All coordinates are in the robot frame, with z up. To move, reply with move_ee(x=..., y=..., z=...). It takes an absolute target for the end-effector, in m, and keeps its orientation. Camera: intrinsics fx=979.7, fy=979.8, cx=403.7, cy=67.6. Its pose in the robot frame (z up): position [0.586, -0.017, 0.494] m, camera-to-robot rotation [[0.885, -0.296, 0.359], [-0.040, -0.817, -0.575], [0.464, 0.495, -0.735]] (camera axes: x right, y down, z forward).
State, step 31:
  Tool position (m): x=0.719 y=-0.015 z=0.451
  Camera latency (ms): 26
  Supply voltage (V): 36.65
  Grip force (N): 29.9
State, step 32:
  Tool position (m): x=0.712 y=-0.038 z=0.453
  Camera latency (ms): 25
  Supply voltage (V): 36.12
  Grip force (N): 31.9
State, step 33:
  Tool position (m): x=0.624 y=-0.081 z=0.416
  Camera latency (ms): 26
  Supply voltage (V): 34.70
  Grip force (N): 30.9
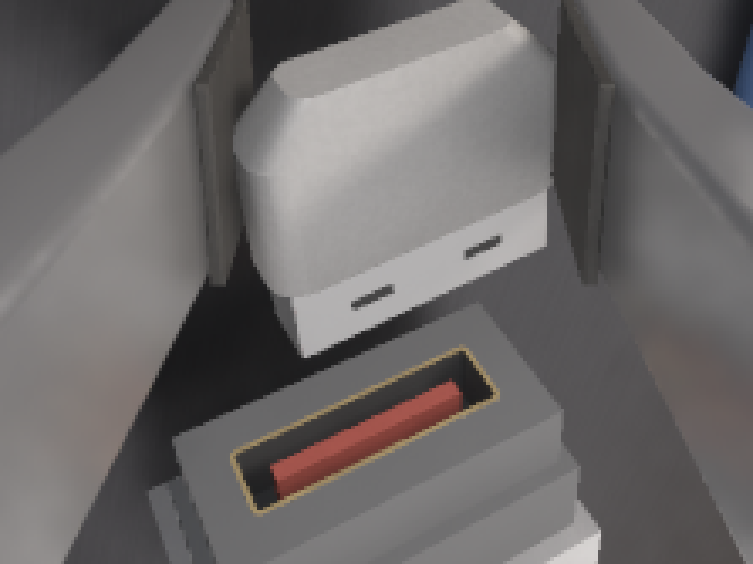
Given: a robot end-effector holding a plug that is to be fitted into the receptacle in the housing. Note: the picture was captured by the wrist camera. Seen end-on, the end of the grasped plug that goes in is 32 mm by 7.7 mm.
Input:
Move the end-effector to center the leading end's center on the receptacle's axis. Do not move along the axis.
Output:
move_ee(x=0.616, y=-0.081, z=0.417)
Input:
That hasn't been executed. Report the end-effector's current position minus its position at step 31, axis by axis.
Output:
x=-0.095 y=-0.066 z=-0.035
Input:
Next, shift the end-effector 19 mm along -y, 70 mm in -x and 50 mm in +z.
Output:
move_ee(x=0.554, y=-0.100, z=0.466)
